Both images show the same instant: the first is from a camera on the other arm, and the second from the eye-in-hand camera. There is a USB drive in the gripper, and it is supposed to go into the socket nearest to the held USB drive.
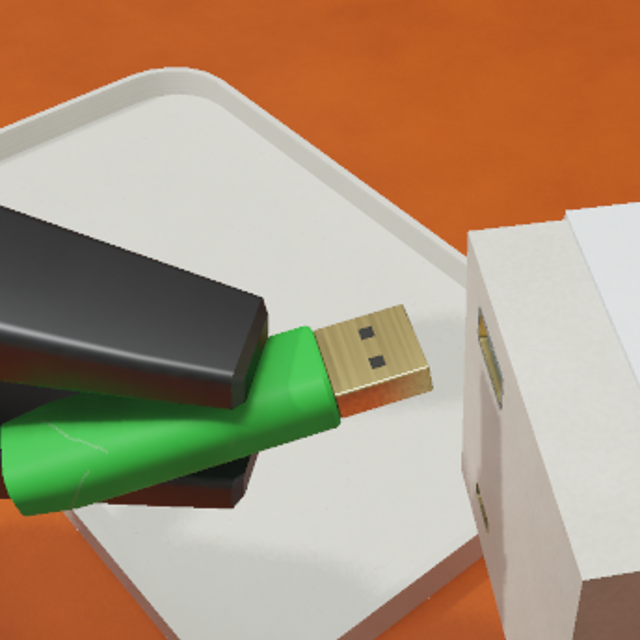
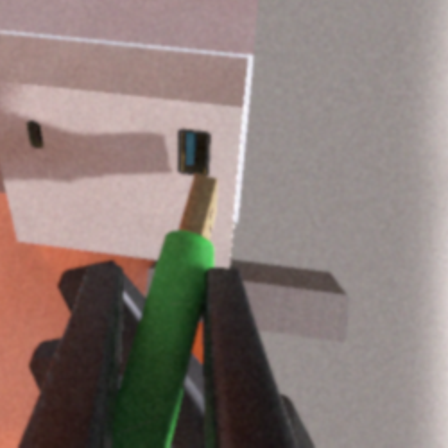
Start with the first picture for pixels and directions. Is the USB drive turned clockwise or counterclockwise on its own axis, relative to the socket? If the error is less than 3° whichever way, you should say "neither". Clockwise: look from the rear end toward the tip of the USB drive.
neither
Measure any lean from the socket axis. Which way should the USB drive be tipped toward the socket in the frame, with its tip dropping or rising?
dropping
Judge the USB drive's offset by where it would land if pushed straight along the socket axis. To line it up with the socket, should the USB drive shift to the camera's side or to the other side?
the other side
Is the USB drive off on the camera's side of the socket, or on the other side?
the camera's side
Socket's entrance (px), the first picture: [490, 357]
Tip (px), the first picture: [418, 346]
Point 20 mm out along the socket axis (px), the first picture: [334, 379]
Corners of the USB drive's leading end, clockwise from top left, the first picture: [402, 302], [429, 367], [434, 391], [407, 326]
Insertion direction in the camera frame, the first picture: [0.98, -0.14, 0.15]
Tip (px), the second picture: [206, 192]
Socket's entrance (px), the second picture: [193, 153]
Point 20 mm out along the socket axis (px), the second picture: [180, 240]
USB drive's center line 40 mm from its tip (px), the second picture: [145, 413]
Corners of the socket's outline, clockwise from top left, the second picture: [181, 130], [207, 133], [205, 174], [180, 171]
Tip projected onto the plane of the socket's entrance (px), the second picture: [211, 153]
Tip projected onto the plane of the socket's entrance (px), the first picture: [490, 336]
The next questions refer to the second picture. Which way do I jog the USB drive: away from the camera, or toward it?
away
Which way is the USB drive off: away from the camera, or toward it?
toward
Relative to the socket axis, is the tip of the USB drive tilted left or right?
Right
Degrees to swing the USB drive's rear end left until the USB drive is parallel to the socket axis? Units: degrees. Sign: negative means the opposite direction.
-7
